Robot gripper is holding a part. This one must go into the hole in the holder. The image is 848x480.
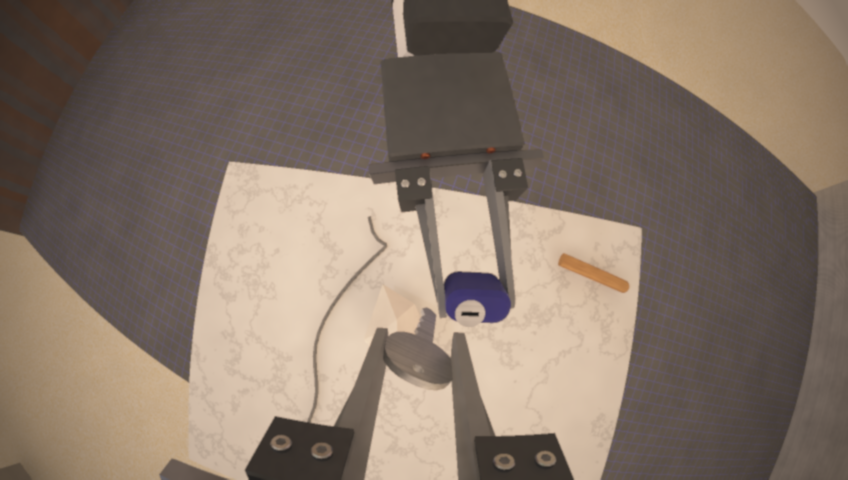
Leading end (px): (428, 310)
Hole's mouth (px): (470, 313)
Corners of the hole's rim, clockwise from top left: (461, 311), (479, 311), (478, 316), (460, 315)
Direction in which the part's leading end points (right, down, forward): [0.09, -0.22, 0.97]
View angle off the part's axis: 25°
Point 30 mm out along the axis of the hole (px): (478, 346)
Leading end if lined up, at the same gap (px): (471, 317)
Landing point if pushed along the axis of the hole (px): (428, 306)
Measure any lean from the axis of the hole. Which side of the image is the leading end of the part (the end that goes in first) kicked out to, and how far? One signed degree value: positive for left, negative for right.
-4°
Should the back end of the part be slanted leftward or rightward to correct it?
It should be slanted rightward.
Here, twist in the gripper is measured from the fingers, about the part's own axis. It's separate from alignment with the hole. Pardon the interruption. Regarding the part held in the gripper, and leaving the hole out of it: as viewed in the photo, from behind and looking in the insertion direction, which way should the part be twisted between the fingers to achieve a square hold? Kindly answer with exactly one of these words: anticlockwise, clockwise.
anticlockwise
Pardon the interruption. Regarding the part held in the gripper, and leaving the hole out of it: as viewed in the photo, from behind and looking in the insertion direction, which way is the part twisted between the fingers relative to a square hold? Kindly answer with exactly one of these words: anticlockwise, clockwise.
clockwise
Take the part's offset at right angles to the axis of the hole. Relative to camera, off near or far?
Near
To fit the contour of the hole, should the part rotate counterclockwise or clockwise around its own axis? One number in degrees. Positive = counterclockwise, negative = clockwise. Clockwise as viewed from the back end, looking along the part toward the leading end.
23
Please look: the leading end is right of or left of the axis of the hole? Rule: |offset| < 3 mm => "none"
Left
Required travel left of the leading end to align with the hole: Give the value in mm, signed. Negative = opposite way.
-18.6
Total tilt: 4°
